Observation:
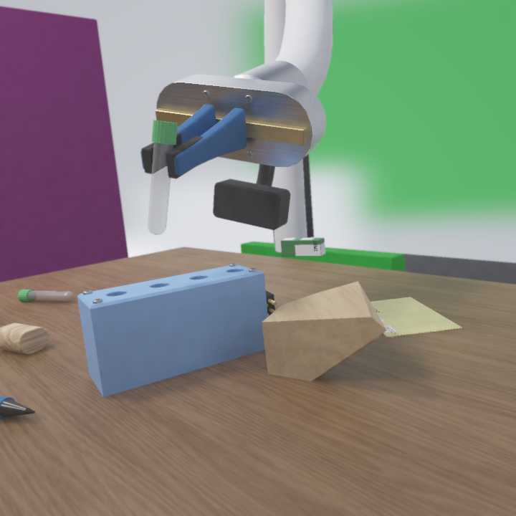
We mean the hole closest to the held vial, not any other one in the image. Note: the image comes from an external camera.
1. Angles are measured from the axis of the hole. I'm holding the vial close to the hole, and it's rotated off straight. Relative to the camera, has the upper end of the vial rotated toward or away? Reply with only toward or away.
toward
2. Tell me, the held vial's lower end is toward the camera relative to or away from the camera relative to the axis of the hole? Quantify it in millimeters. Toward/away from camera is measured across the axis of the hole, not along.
Hard to tell from this view: probably between 4.0 mm toward and 9.0 mm away. I'd look again from closer, or from another side.
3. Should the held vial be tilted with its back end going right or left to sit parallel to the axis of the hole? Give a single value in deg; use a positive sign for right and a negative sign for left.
-11.1
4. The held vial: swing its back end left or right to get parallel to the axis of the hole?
left
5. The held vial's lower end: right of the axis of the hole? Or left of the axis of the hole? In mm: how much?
1.8 mm right
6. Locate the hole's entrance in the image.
(159, 285)
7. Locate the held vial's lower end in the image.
(156, 234)
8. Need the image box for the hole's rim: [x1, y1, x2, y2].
[149, 282, 169, 287]
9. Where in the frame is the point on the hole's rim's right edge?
(169, 283)
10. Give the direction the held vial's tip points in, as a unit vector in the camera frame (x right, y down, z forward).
[-0.13, 0.96, 0.25]
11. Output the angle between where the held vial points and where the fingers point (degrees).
70.5
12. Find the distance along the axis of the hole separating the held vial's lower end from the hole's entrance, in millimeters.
32.3
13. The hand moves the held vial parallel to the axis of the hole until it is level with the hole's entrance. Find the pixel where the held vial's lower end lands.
(162, 285)
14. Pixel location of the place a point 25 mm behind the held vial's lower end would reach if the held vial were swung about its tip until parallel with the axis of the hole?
(151, 193)
